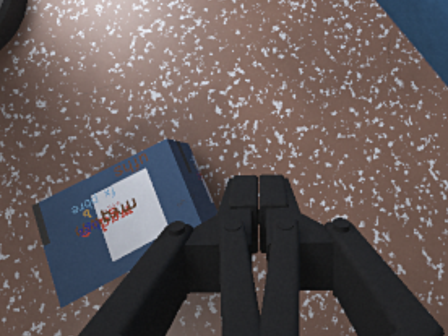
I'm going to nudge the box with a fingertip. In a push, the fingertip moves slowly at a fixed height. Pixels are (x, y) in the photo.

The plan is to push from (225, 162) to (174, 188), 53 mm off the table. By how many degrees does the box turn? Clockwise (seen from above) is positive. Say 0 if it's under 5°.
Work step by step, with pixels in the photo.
In the photo, it goes mostly left.
The center of mass is at (137, 209). Projected to the push's height, it's at (122, 215).
The push's line passes through the center of mass.
Pushing left, through the center of mass, slides it with almost no turn.
Answer: 0
